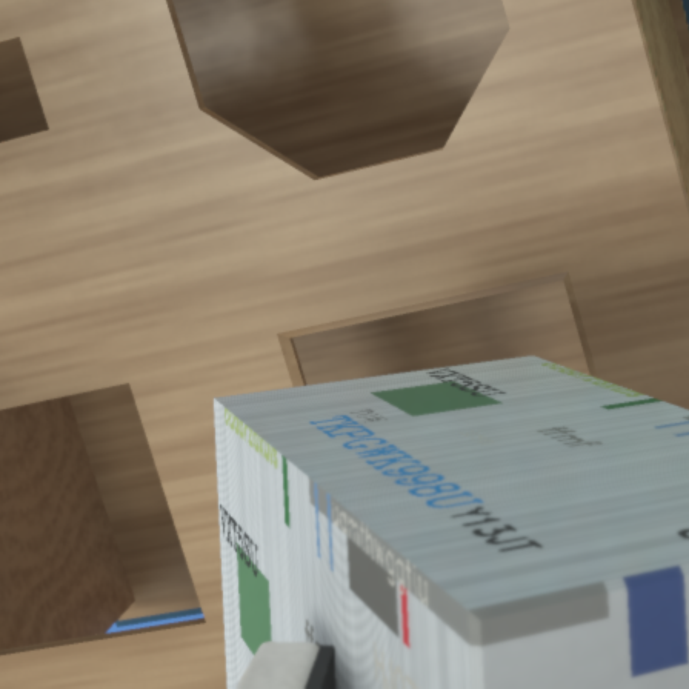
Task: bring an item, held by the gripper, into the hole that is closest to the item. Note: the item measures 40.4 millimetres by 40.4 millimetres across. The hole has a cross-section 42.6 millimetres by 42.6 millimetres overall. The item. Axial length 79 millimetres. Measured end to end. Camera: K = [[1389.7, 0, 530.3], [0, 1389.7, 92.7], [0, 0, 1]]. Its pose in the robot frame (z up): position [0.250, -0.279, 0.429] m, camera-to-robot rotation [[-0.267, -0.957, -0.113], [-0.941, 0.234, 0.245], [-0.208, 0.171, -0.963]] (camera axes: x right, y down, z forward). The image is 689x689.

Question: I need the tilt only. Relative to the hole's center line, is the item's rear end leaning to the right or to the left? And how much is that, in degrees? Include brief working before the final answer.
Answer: Tip at (387, 541)
30 mm back along its center line: (482, 620)
If it were straight, that would be at (295, 685)
The difference has a component of 169.6 px to the right
At about 9.55 px/mm, that's 169.6 / 9.55 = 17.8 mm
Its rear end leans asin(17.8 / 30) = 36° that way, so its tip points to the left
So: 36° right
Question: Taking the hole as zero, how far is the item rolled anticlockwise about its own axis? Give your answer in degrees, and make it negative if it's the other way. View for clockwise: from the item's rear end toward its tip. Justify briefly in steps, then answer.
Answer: Across its tip, its midline runs from (225, 571) to (534, 514)
Matched to the hole, that would run from (232, 612) to (528, 477)
So it's rolled about 14° clockwise
So: -14
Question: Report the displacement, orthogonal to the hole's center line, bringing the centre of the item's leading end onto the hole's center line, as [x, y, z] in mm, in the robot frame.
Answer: [-3.0, 0.4, 0.0]
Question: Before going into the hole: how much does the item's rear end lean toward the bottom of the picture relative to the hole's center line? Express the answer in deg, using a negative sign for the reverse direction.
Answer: -11
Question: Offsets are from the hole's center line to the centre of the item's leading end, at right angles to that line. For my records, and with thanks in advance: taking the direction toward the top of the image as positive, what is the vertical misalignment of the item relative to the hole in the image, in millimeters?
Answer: +3.1 mm
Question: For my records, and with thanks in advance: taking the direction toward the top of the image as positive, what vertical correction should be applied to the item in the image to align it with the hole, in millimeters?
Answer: -3.1 mm
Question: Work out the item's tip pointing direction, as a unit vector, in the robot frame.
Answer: [-0.02, 0.62, -0.78]
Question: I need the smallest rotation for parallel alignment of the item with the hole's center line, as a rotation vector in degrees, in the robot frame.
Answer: [-38, -1, 0]
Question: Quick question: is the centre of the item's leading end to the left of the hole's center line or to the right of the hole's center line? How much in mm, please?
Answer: 0.4 mm left
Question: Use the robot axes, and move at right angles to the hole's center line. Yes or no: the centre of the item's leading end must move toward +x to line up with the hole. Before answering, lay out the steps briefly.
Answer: Move to the right ≈ 0.4 mm, along [-0.27, -0.96, 0.00]
Move toward the bottom of the picture ≈ 3.1 mm, along [-0.96, 0.27, 0.00]
x: 0.4 × -0.27 + 3.1 × -0.96 = -3.1 mm
So: No
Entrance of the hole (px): (461, 450)
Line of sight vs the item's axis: 25°
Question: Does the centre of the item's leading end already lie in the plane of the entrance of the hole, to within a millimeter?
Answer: No
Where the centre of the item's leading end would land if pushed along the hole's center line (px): (458, 430)
